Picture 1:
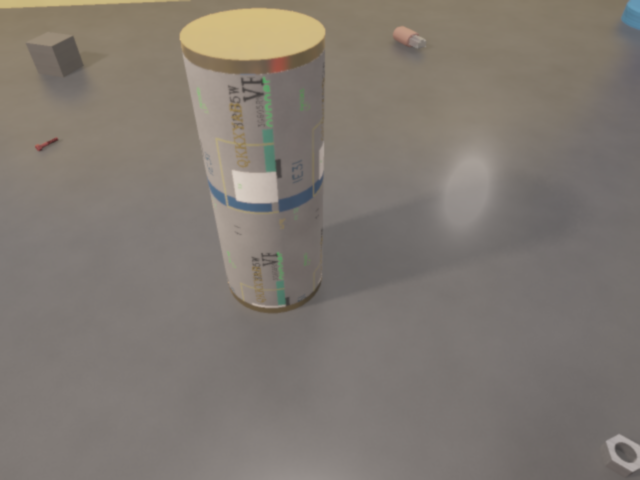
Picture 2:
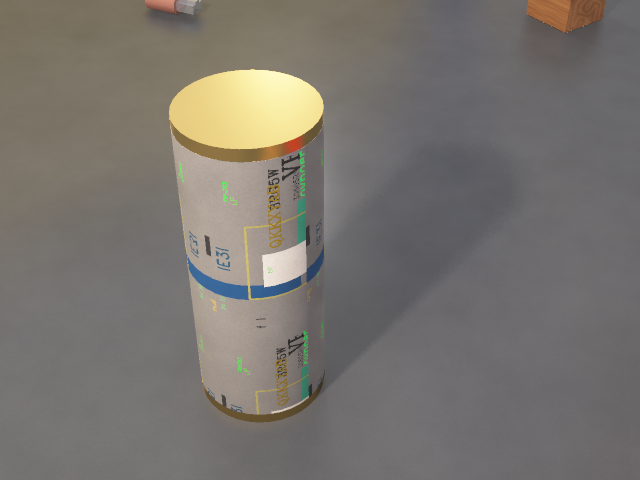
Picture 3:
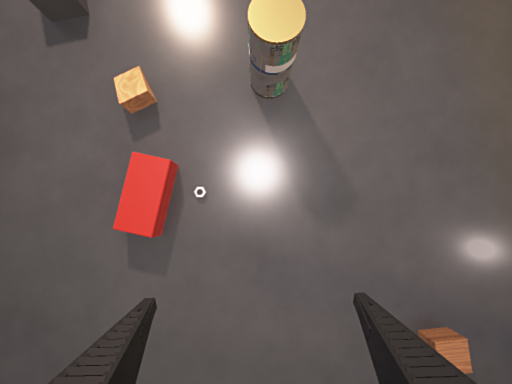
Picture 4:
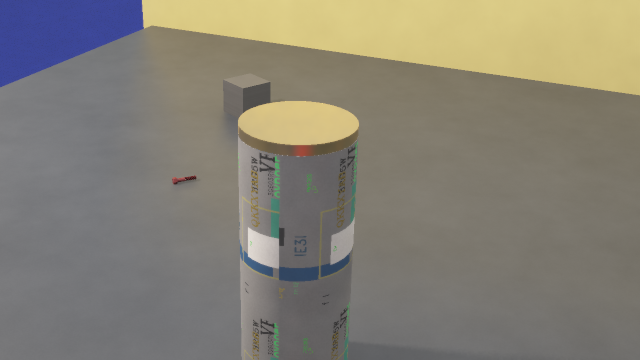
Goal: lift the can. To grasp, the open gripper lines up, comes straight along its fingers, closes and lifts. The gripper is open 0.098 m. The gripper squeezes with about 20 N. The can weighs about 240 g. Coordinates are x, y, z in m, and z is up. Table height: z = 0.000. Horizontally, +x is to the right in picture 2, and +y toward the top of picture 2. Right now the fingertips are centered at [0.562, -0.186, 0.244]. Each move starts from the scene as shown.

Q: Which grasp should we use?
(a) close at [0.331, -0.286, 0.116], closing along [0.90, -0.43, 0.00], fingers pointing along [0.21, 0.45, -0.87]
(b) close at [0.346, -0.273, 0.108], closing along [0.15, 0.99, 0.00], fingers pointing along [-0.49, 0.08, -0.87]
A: (b)

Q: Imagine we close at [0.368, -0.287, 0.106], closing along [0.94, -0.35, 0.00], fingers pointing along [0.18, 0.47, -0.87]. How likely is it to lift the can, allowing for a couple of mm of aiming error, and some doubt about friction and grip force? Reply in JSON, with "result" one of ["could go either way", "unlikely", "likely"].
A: {"result": "likely"}

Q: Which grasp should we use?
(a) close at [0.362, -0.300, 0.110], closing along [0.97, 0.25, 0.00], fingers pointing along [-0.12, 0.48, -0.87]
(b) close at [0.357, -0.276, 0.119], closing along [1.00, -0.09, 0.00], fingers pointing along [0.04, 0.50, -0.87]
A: (b)

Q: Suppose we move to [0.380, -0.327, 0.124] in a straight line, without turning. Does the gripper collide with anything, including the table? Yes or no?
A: Yes

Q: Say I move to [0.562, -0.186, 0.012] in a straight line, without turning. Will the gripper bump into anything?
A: No

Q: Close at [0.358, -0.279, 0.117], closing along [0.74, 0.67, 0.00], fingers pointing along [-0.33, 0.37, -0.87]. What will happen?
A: It's held firmly, and lifts cleanly.

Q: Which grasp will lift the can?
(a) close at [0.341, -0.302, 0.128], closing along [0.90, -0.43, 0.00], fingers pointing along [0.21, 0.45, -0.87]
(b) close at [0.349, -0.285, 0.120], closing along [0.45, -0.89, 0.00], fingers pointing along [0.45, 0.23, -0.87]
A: (b)
